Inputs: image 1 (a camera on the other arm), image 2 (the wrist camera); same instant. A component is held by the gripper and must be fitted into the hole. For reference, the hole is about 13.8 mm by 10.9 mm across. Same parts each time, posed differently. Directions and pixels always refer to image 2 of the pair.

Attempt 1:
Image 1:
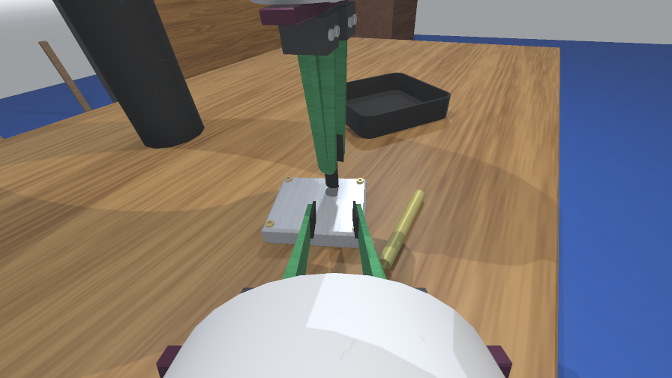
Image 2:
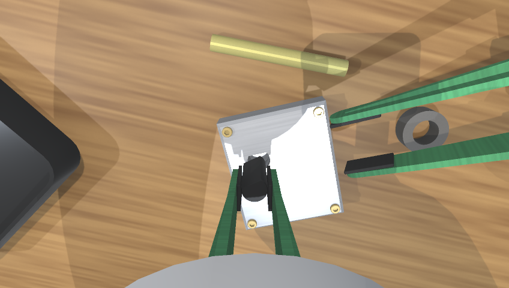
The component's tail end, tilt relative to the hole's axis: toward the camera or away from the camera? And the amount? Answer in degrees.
Toward, 1 degree
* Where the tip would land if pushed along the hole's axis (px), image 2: [254, 160]

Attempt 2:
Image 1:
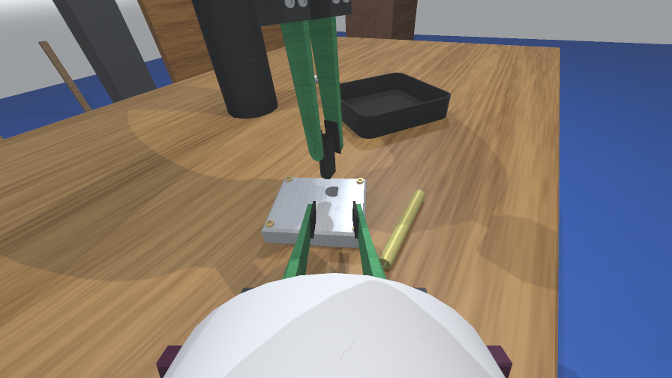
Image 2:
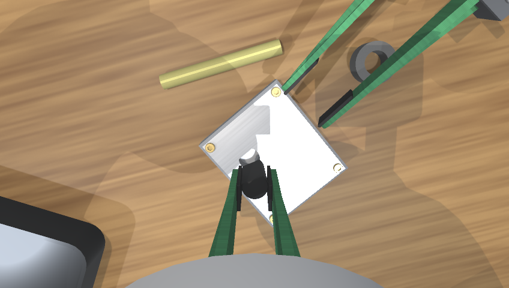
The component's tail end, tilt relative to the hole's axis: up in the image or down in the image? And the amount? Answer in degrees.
0 degrees
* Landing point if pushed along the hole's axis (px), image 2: [252, 160]

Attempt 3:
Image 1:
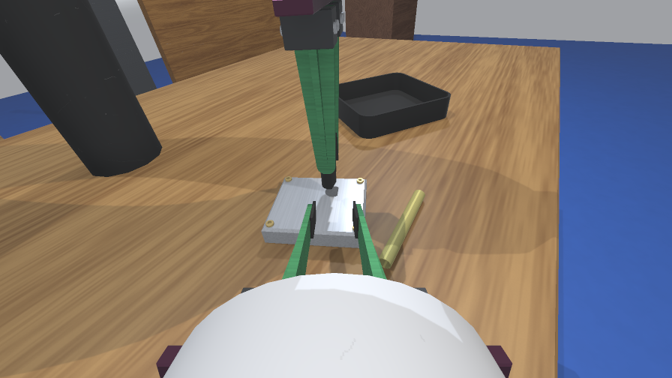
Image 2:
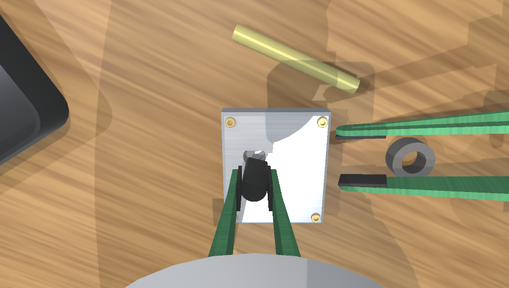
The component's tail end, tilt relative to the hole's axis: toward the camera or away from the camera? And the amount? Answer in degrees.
0 degrees
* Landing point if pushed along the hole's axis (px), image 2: [256, 159]

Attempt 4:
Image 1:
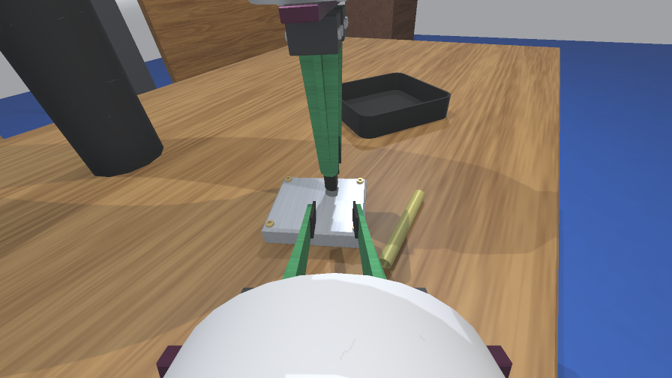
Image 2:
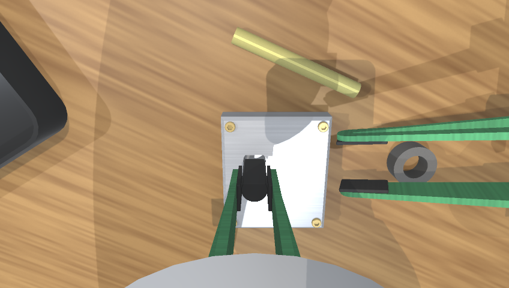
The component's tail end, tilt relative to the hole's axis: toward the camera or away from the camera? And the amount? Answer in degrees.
0 degrees
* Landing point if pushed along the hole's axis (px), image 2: [254, 161]

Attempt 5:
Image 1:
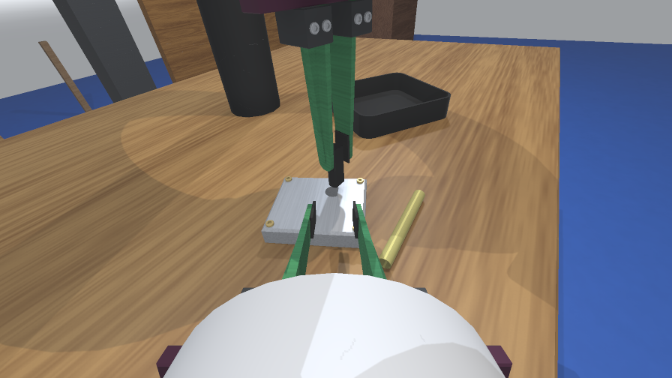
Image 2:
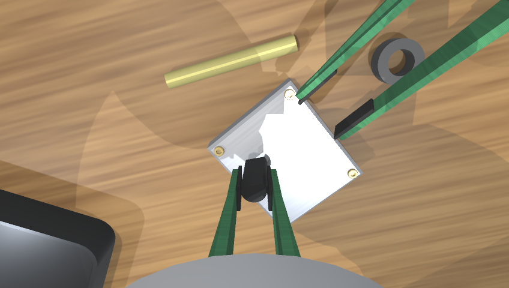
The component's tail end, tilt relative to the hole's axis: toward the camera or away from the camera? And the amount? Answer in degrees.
Away, 2 degrees
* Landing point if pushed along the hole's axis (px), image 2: [256, 158]
